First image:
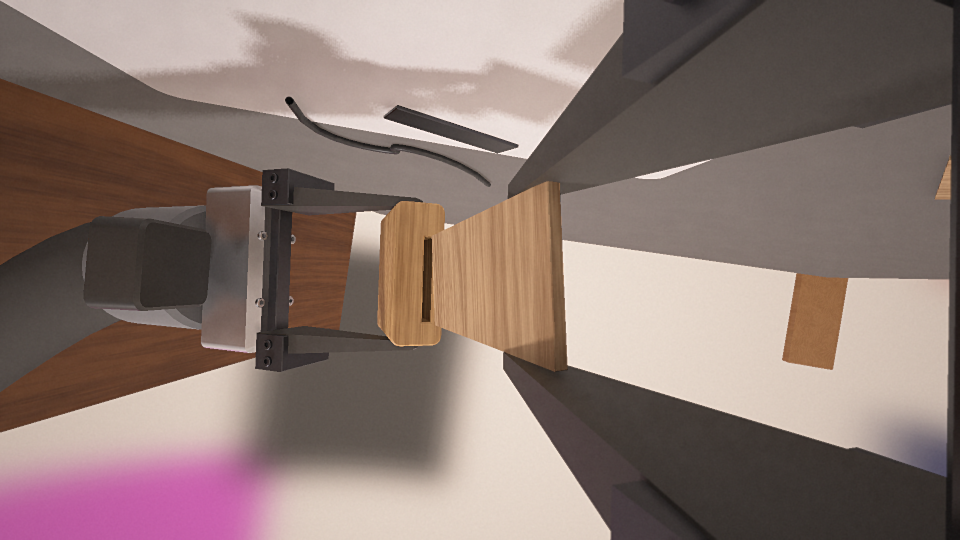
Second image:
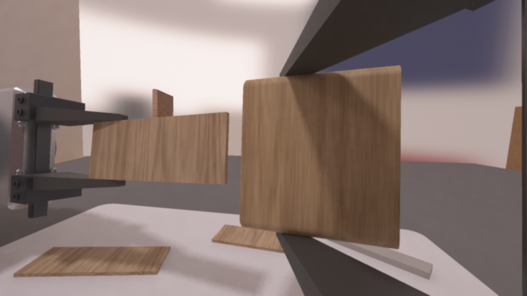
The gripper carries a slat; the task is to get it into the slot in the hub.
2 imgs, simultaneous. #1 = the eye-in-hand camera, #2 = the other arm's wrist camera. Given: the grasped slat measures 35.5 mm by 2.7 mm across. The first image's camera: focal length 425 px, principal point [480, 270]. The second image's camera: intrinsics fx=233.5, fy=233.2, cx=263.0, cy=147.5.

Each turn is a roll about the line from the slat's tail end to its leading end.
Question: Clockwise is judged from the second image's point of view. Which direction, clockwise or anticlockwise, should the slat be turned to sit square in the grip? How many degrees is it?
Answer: 4° anticlockwise

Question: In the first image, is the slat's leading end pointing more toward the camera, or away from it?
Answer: Away

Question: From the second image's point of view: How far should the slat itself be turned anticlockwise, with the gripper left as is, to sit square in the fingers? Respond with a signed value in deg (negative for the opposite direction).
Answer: +4
